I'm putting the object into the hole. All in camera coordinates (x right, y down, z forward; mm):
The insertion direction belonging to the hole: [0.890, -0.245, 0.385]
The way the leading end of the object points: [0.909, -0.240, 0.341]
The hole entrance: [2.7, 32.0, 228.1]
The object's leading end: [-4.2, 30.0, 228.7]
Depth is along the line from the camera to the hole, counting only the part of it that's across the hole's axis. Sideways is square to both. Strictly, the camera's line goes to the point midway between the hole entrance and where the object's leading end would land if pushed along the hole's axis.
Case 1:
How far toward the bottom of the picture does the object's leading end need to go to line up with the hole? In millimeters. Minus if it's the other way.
+4.1
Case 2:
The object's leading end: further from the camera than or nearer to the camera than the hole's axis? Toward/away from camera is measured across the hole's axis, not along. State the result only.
Further
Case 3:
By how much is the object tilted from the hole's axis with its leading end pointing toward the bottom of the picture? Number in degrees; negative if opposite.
+1
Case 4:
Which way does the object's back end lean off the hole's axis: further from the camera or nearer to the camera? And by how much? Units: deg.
3° further
